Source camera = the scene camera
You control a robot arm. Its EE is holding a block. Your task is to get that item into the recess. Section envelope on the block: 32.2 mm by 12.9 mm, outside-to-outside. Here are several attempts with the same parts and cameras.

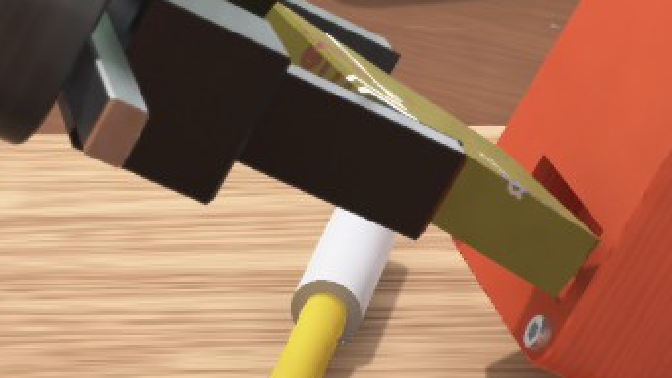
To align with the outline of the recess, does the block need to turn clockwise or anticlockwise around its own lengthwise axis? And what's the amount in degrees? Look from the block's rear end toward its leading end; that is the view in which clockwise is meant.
Clockwise, 1°

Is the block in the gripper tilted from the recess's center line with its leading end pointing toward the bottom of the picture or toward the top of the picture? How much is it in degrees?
Down, 5°

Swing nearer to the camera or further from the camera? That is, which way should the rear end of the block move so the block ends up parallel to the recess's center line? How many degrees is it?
Further, 20°

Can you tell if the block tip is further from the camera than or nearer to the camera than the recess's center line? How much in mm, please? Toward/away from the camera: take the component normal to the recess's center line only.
Nearer, 7.0 mm

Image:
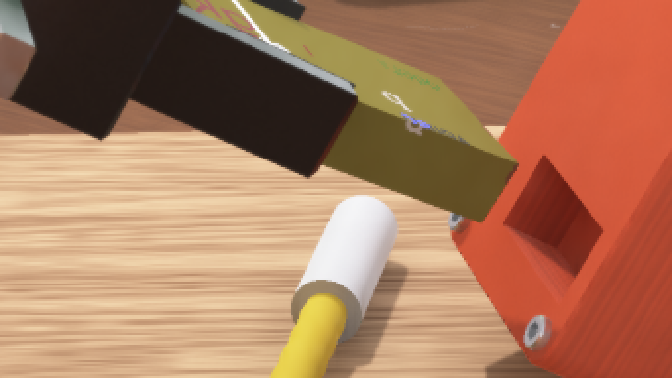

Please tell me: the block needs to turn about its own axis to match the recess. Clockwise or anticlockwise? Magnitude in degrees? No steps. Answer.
Anticlockwise, 2°

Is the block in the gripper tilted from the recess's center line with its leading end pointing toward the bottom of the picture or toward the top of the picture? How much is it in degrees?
Up, 3°

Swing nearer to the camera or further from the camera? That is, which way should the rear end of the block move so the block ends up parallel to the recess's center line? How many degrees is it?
Further, 14°

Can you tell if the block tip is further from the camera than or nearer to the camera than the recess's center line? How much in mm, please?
Further, 8.9 mm

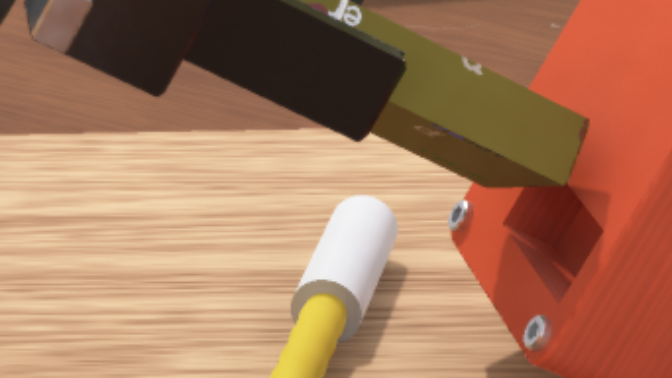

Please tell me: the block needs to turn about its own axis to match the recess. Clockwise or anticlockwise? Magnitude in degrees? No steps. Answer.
Clockwise, 25°

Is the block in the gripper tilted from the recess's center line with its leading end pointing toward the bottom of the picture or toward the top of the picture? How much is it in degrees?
Down, 1°

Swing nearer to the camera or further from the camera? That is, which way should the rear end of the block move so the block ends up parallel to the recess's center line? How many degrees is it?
Nearer, 3°

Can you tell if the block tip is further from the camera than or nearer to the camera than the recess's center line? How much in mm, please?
Further, 4.9 mm

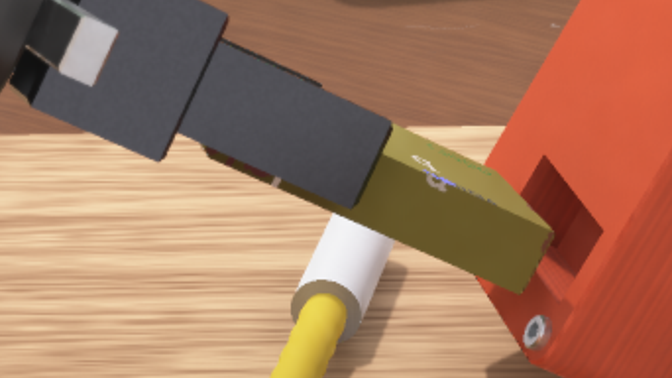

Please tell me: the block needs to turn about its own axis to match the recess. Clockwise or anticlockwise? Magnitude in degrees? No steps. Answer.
Clockwise, 4°

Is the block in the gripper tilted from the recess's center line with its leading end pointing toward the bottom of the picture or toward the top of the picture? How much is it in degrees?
0°

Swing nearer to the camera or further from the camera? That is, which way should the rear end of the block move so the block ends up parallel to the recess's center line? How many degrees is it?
0°

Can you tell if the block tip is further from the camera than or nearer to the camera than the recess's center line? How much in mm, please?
Further, 1.2 mm
